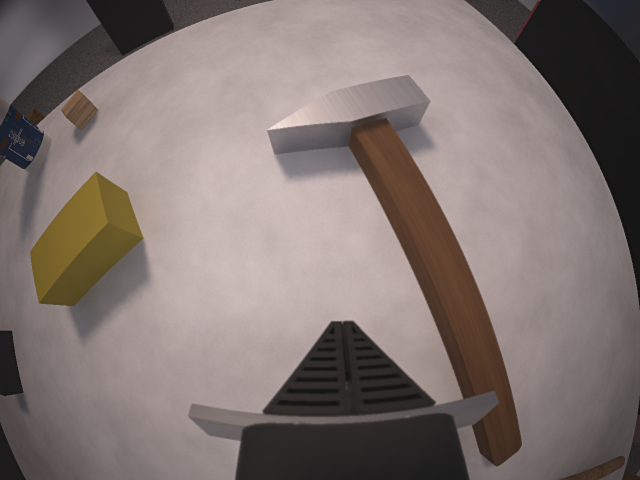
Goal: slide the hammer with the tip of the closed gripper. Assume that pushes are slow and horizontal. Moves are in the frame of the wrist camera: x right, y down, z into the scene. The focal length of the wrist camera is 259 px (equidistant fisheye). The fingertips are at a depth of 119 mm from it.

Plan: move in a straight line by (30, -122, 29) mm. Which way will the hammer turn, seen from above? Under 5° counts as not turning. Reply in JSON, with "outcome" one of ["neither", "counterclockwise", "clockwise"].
{"outcome": "counterclockwise"}

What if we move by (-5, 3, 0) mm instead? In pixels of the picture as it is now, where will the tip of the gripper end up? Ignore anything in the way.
(331, 332)

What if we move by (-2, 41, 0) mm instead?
(335, 396)

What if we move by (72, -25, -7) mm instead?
(483, 271)

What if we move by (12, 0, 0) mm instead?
(367, 325)
